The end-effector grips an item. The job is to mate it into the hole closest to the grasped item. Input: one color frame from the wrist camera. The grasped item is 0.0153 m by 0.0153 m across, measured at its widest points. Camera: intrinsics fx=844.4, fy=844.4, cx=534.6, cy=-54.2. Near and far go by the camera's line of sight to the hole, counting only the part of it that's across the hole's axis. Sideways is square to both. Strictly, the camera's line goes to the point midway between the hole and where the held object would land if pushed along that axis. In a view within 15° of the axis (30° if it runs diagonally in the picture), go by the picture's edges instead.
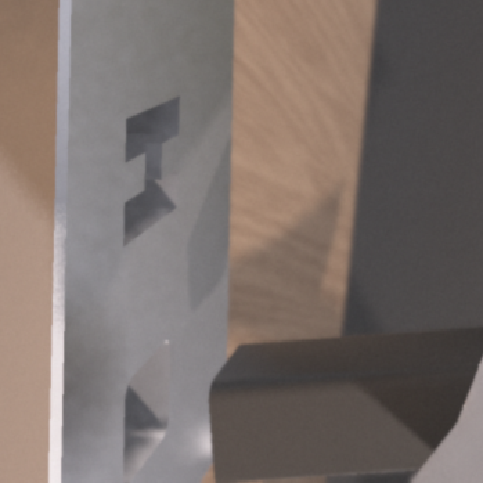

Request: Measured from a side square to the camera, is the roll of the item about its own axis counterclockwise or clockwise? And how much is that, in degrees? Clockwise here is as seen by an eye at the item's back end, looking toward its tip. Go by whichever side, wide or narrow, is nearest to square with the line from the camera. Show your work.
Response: Across its tip, its midline runs from (226,361) to (233,459)
Square to the camera, that would run from (235,355) to (224,468)
So it's rolled about 28° counterclockwise
Answer: 28° counterclockwise
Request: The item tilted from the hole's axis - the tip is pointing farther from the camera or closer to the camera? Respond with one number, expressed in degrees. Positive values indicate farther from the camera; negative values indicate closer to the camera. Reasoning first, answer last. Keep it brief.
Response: If it were straight, the item would be seen about 73° from end-on
It's seen about 71° from end-on
Its back end leans 73 - 71 = 2° closer to the camera, so its tip points farther from the camera
Answer: 2
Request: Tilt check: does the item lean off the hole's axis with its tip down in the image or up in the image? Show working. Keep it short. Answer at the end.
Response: Tip at (230,410)
30 mm back along its center line: (423,396)
If it were straight, that would be at (423,414)
The difference has a component of 17.3 px up in the image
At about 7.36 px/mm, that's 17.3 / 7.36 = 2.4 mm
Its back end leans asin(2.4 / 30) = 5° that way, so its tip points down in the image
Answer: Down
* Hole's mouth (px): (148,409)
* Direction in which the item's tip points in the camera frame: [-1.00, 0.07, 0.00]
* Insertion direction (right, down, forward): [-1.00, -0.02, 0.00]
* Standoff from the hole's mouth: 12.7 mm
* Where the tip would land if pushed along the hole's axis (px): (148,408)
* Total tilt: 5°
